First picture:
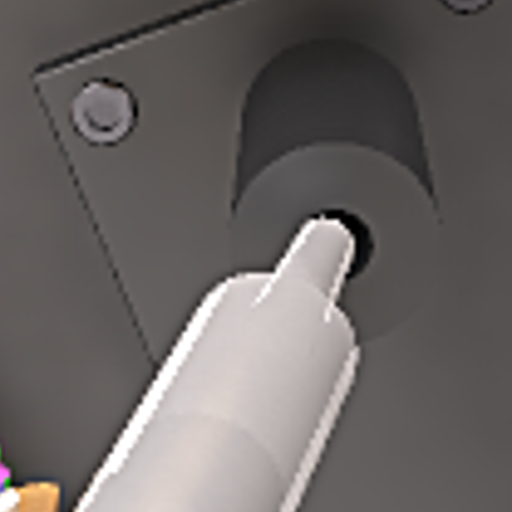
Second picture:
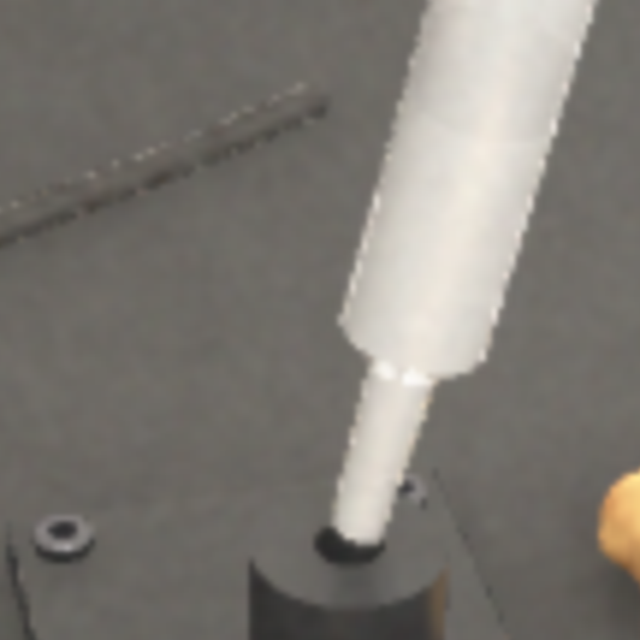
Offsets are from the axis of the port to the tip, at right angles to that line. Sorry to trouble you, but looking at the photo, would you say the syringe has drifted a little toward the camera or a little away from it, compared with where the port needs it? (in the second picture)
toward
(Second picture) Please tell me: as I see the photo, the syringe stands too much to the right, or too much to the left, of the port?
Too much to the right
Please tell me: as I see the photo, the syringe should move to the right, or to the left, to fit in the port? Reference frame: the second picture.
To the left
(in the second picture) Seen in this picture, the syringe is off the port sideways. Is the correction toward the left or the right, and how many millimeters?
Toward the left, 0.6 mm
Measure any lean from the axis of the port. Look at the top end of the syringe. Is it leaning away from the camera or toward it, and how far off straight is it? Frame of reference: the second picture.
Away from the camera, 5 degrees
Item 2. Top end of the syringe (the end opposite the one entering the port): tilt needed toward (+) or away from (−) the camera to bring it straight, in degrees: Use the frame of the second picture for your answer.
5°
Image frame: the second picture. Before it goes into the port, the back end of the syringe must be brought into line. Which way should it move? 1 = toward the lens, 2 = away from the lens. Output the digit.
1
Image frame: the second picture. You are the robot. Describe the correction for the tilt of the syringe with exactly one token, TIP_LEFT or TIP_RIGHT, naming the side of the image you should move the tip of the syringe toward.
TIP_RIGHT
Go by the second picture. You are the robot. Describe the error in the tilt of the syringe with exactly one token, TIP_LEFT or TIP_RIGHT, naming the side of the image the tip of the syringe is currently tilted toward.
TIP_LEFT
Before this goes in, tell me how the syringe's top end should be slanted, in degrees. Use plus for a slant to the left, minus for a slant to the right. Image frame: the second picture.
+12°
